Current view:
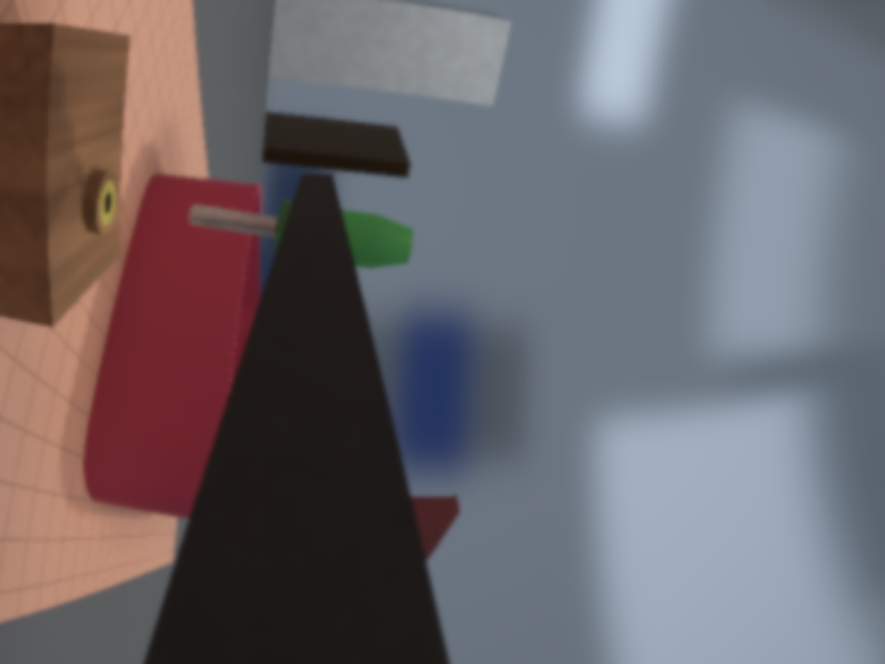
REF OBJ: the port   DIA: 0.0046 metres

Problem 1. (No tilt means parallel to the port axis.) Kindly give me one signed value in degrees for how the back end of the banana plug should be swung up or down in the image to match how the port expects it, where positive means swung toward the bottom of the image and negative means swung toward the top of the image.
-2°
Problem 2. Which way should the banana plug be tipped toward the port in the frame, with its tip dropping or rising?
dropping
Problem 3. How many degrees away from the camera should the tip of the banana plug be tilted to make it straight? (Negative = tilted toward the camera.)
-4°
